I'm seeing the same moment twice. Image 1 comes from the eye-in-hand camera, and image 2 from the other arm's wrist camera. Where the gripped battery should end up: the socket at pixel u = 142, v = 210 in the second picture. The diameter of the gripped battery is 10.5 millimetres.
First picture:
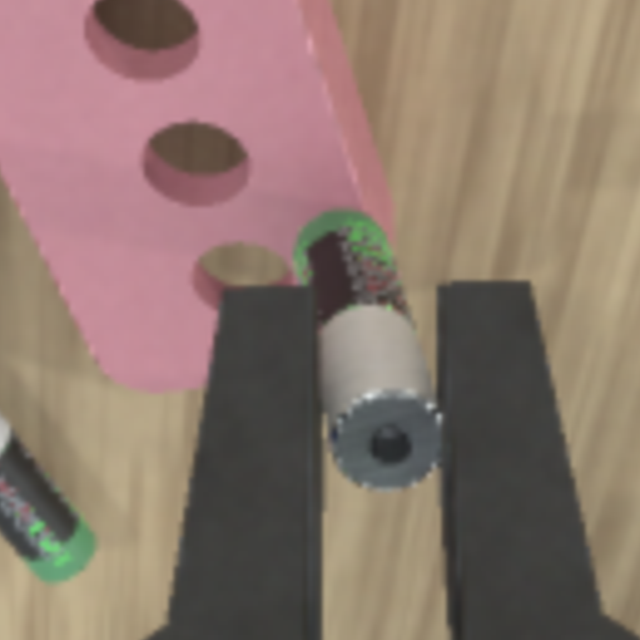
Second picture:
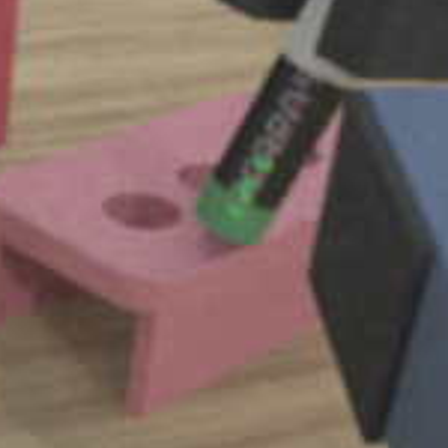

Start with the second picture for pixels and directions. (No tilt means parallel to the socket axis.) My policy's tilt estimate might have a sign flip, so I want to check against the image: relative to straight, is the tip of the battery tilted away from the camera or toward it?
The tip is tilted toward the camera.
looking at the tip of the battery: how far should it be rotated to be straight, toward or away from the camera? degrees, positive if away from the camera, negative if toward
+6°
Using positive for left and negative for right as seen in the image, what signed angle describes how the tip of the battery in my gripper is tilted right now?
19°
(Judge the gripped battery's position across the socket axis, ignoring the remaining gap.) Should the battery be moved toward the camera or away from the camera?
away from the camera
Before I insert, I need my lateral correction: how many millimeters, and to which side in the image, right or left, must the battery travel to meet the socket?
11.8 mm, left
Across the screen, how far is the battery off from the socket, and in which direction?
11.8 mm to the right
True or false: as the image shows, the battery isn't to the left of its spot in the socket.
True
